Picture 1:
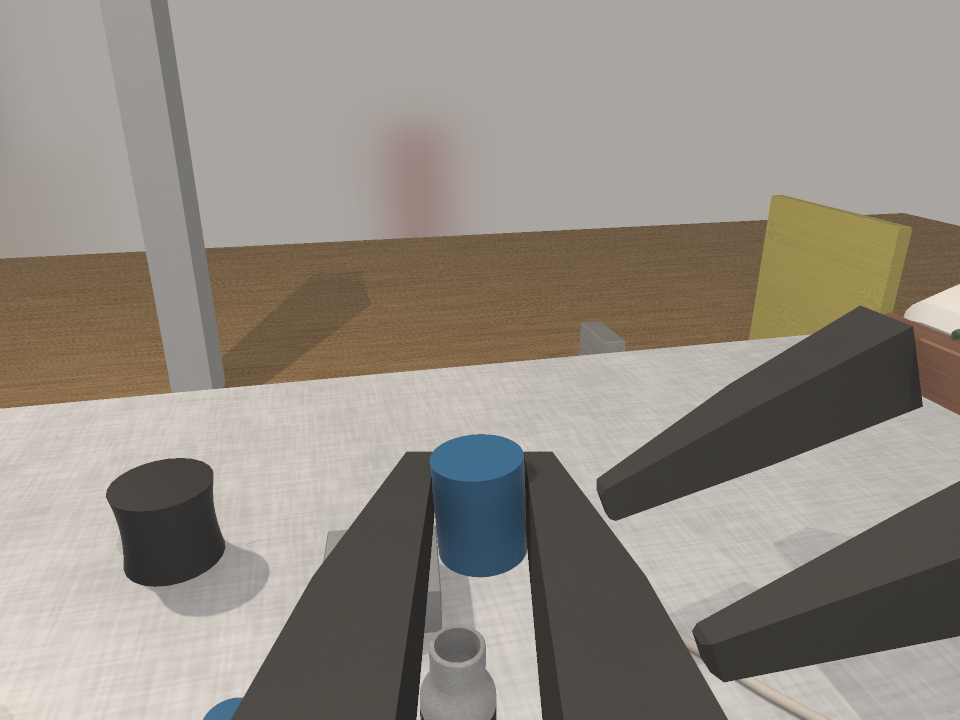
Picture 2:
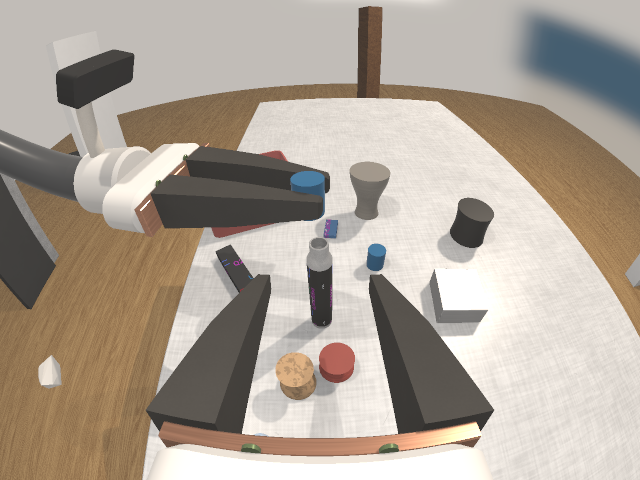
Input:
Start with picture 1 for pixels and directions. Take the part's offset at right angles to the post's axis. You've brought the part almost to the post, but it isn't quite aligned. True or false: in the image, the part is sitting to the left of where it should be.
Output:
False
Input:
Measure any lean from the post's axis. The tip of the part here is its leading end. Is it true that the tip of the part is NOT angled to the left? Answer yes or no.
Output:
yes
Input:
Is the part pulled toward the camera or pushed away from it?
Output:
pulled
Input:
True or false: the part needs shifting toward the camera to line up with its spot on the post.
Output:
False
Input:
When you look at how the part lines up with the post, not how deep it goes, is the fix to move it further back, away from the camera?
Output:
Yes
